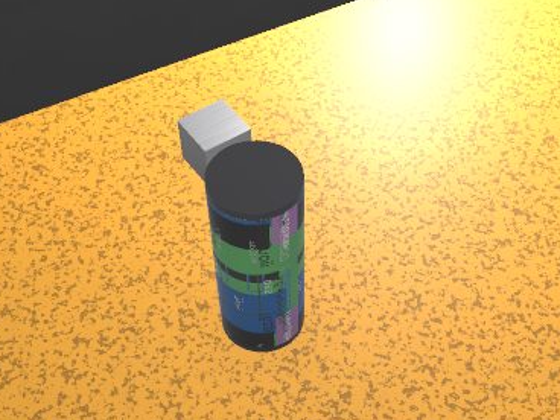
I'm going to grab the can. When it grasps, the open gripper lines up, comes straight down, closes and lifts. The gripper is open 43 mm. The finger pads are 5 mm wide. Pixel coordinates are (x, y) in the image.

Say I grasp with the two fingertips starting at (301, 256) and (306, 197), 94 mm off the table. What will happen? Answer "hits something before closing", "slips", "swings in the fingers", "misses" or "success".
slips
